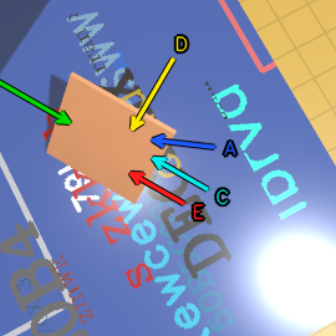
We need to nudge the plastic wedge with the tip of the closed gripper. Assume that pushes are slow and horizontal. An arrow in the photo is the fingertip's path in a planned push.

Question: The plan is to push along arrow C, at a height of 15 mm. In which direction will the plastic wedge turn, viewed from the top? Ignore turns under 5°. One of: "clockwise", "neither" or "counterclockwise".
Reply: neither
